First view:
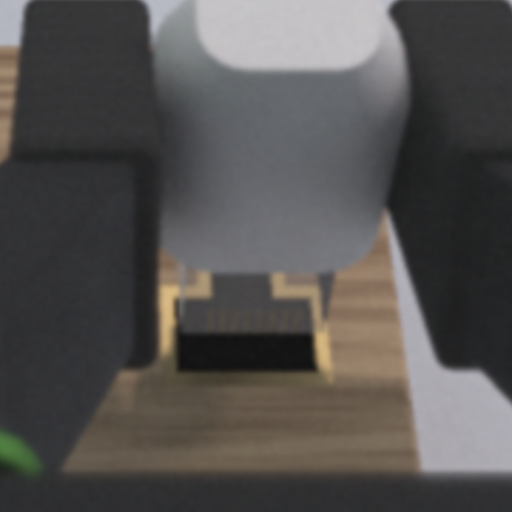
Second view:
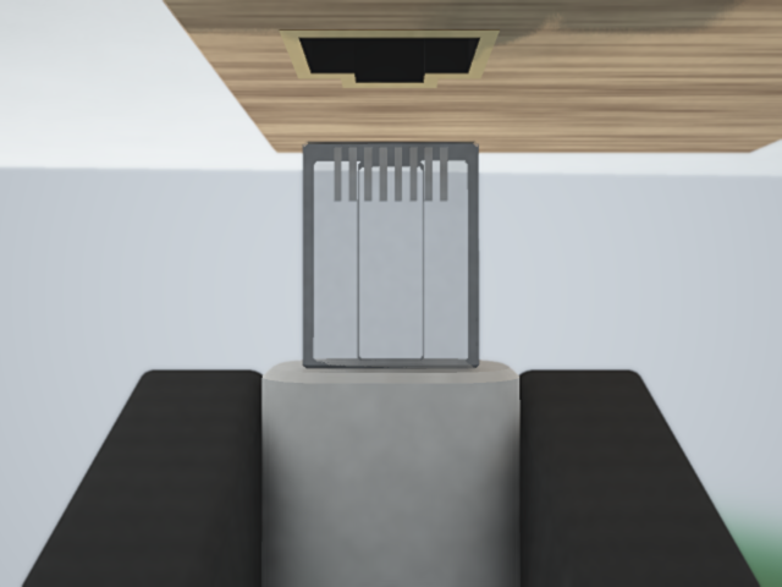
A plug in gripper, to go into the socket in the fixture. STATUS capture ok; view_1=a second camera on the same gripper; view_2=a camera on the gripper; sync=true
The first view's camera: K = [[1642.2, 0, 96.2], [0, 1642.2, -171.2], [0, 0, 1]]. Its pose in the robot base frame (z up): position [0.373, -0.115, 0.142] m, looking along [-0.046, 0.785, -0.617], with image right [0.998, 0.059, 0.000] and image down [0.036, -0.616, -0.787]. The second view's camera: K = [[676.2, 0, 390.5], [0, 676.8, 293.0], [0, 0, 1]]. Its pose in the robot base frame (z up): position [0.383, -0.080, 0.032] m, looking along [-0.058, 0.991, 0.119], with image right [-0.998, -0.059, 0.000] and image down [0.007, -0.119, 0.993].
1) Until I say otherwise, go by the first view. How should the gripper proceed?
It's lined up and straight, so push it straight in.
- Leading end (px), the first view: (249, 296)
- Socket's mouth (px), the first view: (244, 334)
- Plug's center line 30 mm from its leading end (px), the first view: (277, 85)
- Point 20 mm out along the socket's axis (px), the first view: (261, 211)
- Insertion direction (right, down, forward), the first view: [0.00, 0.69, 0.72]
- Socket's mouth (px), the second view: (389, 56)
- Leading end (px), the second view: (390, 151)
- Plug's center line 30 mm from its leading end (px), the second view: (391, 580)
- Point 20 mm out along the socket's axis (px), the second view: (389, 338)
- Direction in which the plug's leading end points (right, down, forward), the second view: [0.00, -1.00, 0.02]
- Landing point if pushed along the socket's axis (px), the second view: (390, 55)
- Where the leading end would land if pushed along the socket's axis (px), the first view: (243, 335)
